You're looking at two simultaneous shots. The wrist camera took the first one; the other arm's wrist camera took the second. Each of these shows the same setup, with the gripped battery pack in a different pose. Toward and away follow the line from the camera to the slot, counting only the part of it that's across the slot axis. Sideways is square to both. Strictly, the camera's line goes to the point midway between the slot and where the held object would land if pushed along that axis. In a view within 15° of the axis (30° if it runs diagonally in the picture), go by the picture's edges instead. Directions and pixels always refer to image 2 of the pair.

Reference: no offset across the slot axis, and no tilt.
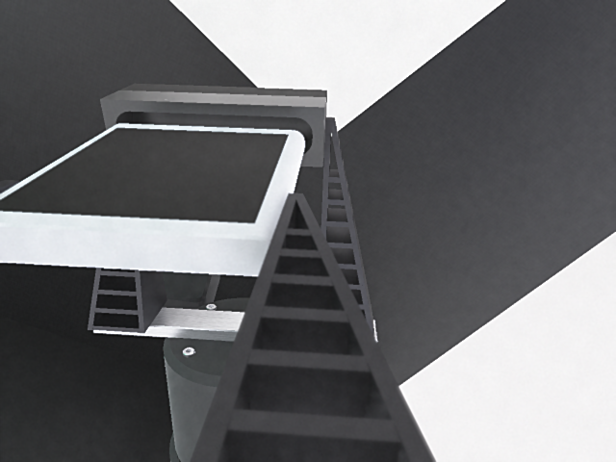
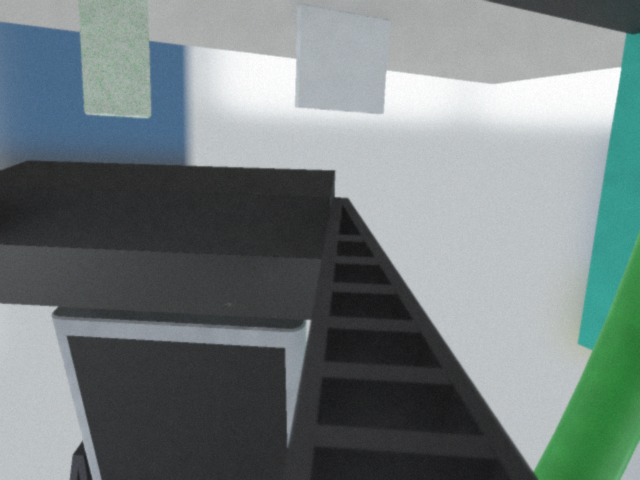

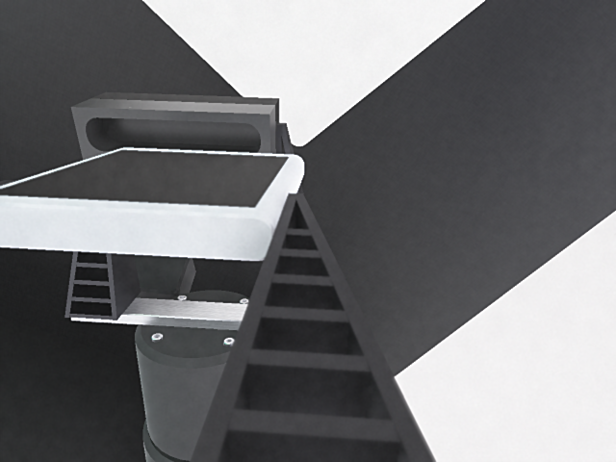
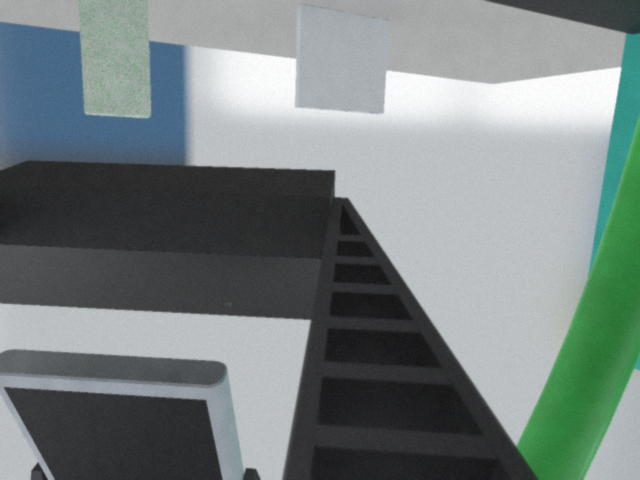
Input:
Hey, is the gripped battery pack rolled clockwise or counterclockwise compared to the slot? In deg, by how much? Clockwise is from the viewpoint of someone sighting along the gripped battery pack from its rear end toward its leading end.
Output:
0 deg

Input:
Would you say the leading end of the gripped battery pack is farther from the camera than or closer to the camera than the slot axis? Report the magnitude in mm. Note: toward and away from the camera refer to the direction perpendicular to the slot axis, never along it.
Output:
8.8 mm farther

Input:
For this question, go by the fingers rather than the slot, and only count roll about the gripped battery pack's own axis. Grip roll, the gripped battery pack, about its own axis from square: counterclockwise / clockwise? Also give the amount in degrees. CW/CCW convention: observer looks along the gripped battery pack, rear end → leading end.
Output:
0 deg

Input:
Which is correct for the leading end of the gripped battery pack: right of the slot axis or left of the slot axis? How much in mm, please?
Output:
18.6 mm left
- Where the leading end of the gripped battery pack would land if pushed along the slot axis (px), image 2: [90, 287]

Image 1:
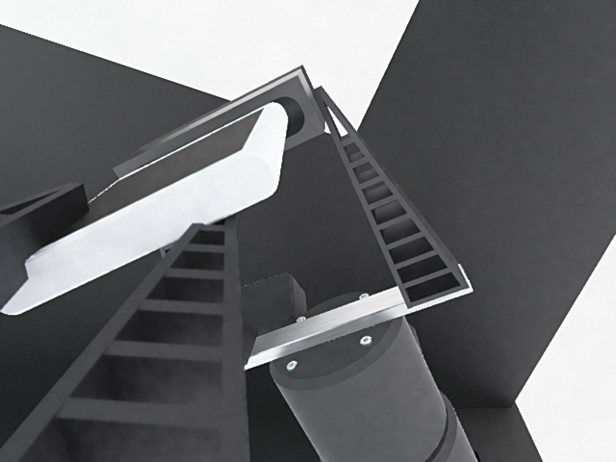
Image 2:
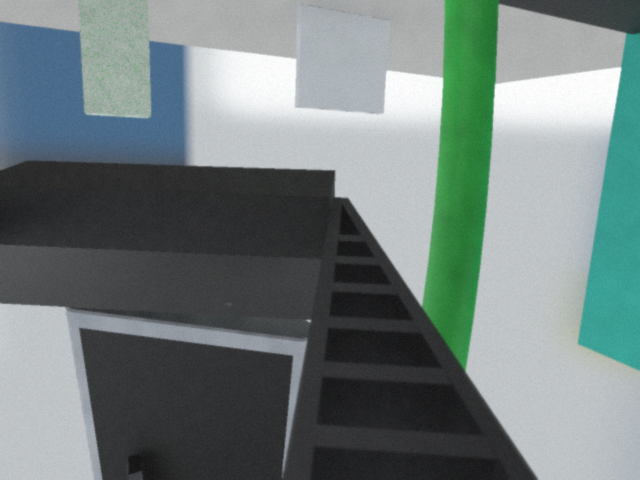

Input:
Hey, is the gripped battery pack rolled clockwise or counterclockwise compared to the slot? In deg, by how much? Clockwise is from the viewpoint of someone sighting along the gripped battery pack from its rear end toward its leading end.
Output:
0 deg

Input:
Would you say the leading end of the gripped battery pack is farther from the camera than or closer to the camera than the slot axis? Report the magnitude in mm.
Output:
1.7 mm farther

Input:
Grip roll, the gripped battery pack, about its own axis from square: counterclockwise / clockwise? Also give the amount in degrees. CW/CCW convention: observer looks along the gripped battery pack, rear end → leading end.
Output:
27 deg counterclockwise

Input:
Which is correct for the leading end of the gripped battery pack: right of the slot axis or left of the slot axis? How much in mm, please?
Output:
2.9 mm right
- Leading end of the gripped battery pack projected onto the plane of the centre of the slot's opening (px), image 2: [187, 283]

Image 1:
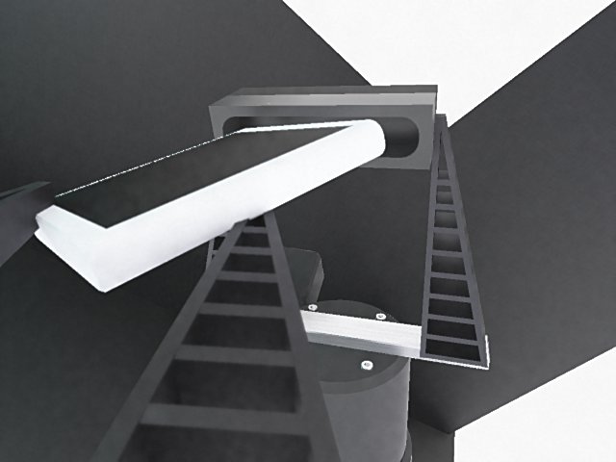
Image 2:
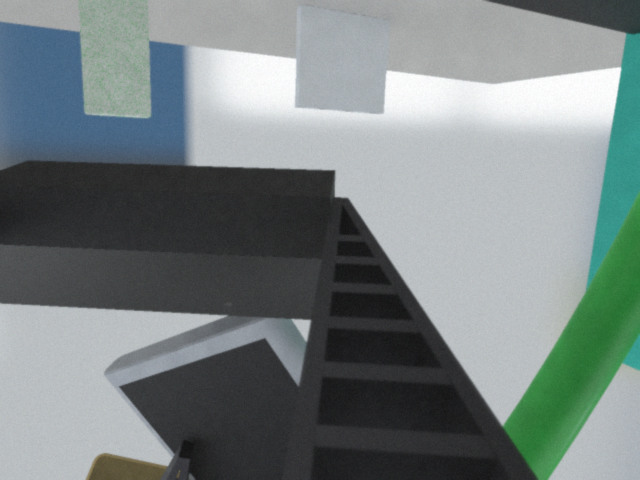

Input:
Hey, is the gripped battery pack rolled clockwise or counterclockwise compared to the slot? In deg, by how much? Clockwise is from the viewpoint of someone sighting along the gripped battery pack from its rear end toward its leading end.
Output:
12 deg counterclockwise

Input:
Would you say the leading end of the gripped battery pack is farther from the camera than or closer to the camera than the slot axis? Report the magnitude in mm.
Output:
5.3 mm farther

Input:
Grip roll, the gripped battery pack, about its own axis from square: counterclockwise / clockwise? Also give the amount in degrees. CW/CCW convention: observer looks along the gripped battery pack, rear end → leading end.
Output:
21 deg counterclockwise
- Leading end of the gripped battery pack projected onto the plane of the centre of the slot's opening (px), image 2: [175, 278]

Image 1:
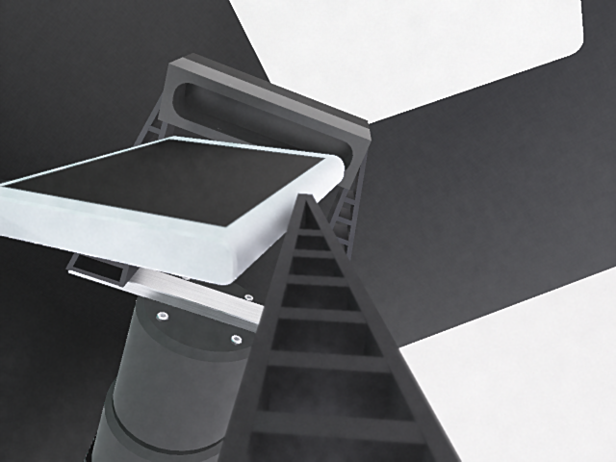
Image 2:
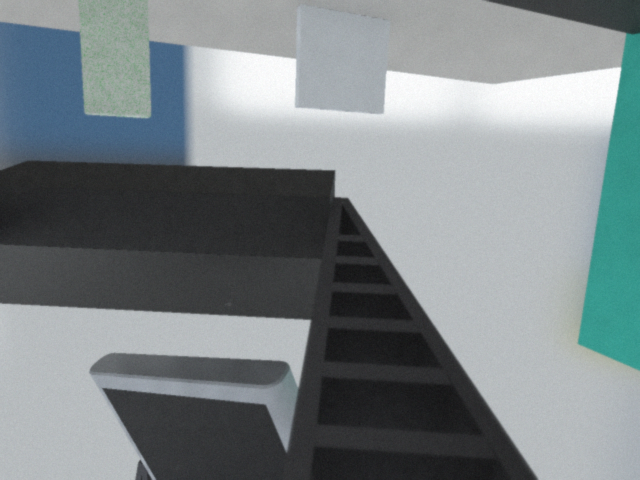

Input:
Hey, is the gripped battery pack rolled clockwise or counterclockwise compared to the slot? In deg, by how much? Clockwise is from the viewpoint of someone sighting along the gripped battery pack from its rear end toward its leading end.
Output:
19 deg counterclockwise

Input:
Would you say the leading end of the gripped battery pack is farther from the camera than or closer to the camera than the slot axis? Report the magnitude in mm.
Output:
3.7 mm closer

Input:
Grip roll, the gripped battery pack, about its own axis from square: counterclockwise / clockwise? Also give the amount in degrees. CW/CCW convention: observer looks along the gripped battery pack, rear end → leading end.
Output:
1 deg clockwise

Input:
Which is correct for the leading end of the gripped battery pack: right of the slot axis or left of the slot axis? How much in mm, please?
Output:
1.7 mm left
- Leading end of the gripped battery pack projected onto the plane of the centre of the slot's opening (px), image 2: [169, 297]
